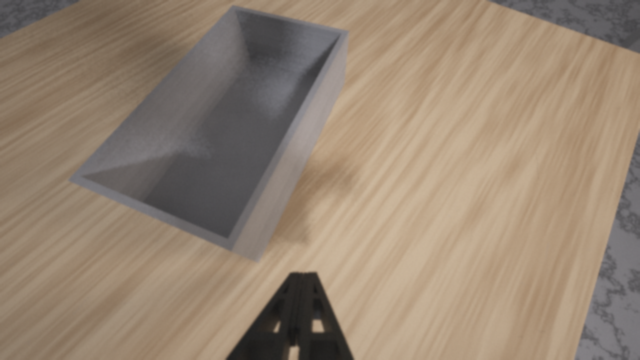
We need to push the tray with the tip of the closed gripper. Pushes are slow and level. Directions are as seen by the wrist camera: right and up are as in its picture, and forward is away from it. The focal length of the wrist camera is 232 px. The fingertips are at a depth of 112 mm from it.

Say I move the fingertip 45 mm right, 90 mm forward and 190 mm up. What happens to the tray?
It slides along with almost no turn.
